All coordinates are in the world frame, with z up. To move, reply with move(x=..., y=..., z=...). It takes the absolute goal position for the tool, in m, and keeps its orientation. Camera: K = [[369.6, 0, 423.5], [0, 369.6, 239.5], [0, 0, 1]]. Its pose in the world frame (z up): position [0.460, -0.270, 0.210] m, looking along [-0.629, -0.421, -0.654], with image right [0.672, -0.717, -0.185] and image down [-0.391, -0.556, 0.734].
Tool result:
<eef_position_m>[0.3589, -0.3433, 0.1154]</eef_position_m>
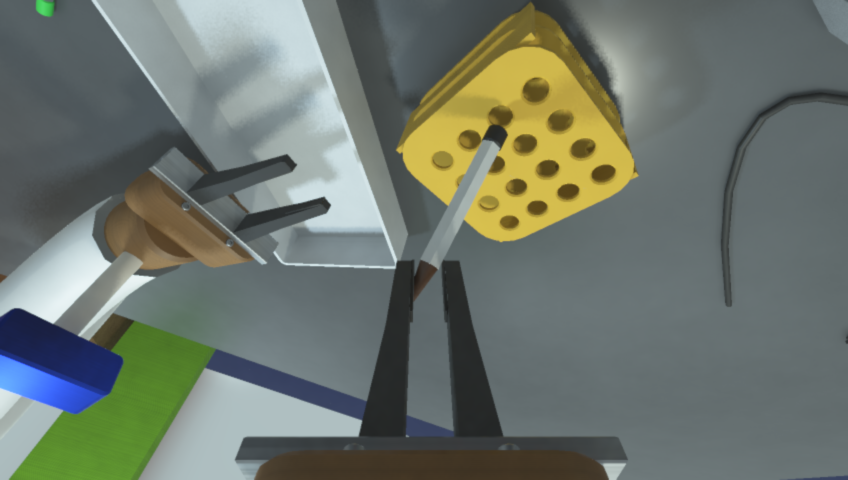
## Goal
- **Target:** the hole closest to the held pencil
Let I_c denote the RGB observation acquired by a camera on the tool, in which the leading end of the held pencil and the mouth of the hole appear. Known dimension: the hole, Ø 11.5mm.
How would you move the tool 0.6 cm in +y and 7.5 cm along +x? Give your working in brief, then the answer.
Now at [0.3589, -0.3433, 0.1154]
Move by [0.0750, 0.0060, 0.0000]
x: 0.3589 + 0.0750 = 0.4339
y: -0.3433 + 0.0060 = -0.3373
z: 0.1154 + 0.0000 = 0.1154
=> move(x=0.4339, y=-0.3373, z=0.1154)

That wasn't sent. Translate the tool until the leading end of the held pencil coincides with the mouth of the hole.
move(x=0.3596, y=-0.3428, z=0.1056)
